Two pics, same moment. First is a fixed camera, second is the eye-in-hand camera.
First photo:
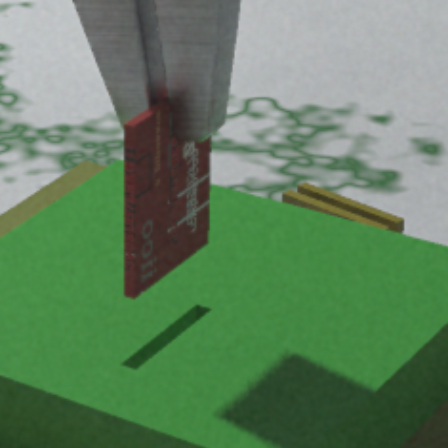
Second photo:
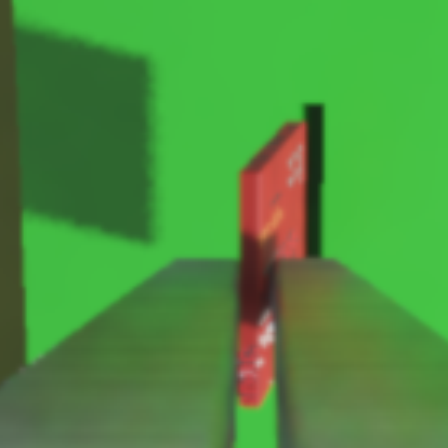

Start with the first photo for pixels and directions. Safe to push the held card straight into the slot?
Yes. It's lined up and straight, so push it straight in.
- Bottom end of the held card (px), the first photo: (167, 270)
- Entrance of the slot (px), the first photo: (167, 336)
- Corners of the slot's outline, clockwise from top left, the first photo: (120, 364), (196, 304), (212, 309), (136, 369)
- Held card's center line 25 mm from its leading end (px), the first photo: (169, 137)
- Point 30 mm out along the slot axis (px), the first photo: (169, 182)
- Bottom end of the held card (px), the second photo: (295, 220)
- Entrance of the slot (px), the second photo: (310, 199)
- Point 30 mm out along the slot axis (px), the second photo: (275, 257)
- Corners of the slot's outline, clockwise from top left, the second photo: (299, 102), (325, 103), (322, 294), (297, 293)
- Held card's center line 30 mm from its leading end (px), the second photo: (252, 286)
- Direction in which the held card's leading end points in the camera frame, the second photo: [0.14, -0.25, 0.96]
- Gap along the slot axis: 13.5 mm
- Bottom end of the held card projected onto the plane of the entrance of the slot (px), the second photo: (309, 196)
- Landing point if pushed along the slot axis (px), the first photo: (166, 337)
